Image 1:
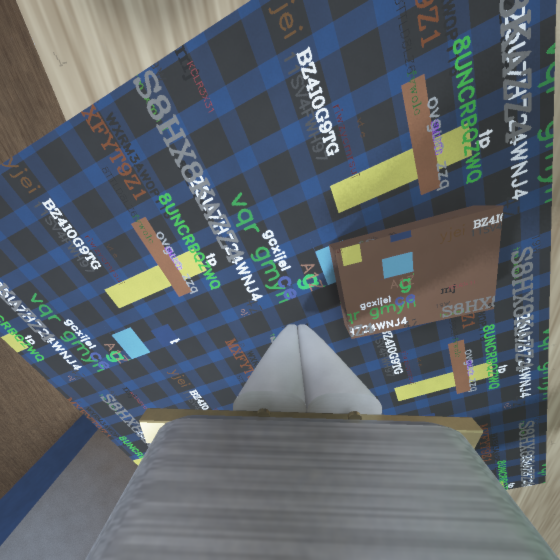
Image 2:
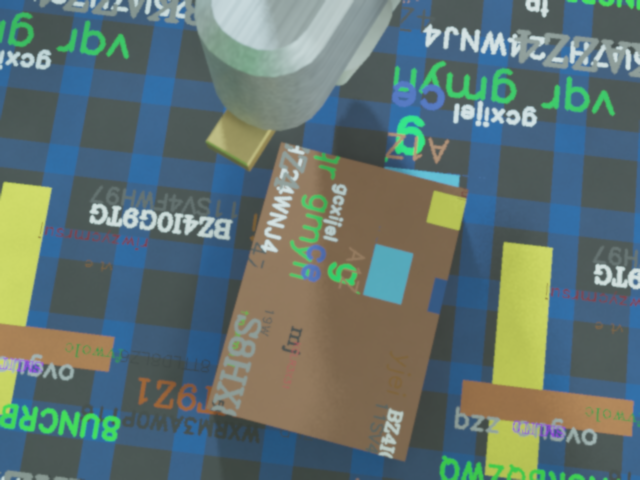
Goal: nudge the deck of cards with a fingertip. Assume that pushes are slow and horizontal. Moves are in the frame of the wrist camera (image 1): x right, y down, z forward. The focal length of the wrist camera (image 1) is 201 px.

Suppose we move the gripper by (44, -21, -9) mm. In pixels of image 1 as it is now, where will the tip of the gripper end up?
(361, 302)

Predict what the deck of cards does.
It slides along with almost no turn.

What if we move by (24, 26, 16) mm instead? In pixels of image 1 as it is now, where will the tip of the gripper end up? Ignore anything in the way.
(324, 356)
